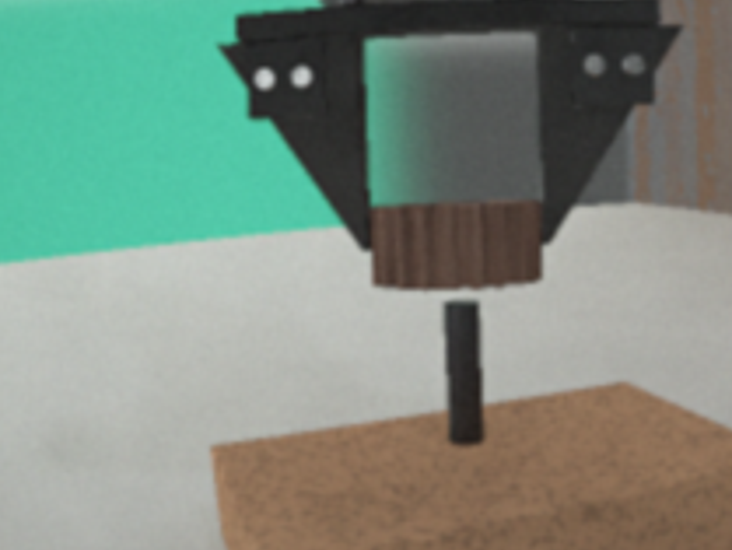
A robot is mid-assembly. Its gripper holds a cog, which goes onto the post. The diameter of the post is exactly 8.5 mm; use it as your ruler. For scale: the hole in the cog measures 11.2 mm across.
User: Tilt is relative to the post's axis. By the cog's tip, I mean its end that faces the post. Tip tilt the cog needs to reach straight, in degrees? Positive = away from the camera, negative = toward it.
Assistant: +3.6°
